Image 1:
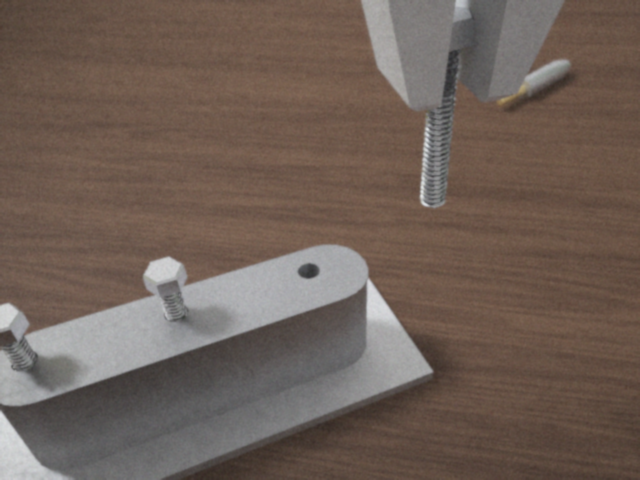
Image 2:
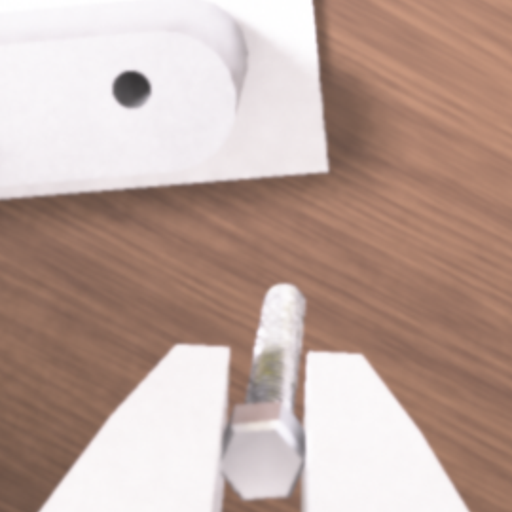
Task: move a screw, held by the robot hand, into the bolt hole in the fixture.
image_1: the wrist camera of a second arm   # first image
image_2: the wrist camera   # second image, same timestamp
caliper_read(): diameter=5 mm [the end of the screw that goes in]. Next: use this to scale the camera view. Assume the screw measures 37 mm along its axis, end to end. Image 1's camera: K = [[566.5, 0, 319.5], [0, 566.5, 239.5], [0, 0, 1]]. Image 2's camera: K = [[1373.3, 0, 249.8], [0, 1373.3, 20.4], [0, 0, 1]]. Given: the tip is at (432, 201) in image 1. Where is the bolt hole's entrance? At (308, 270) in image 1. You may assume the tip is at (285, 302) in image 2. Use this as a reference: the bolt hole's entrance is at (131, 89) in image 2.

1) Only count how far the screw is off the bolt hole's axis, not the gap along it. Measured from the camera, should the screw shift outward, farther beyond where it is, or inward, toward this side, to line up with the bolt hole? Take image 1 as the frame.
Outward
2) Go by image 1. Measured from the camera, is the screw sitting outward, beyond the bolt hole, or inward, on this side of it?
Inward
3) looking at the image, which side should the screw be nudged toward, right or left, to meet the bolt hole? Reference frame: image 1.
left
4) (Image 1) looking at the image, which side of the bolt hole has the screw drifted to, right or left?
right
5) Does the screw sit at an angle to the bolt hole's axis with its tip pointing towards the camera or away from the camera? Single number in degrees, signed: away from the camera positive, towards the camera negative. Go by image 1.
1
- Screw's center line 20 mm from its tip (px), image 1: (440, 111)
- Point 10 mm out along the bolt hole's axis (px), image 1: (306, 240)
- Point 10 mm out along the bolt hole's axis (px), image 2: (120, 108)
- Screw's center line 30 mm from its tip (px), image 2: (266, 426)
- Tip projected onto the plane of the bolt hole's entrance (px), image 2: (292, 218)
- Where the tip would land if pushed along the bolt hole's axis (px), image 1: (421, 300)
